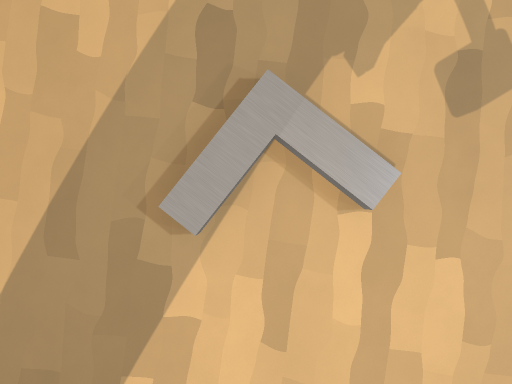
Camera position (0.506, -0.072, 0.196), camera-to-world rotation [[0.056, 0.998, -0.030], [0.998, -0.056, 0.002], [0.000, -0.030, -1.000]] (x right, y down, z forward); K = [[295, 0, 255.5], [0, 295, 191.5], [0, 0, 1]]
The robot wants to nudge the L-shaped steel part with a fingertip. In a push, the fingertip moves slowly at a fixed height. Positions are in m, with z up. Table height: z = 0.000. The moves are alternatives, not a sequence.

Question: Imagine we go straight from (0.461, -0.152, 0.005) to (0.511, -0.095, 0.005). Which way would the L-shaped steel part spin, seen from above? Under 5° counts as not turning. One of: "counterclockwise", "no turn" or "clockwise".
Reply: counterclockwise

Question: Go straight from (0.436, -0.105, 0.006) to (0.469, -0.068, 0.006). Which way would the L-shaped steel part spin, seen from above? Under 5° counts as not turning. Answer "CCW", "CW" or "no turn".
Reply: no turn
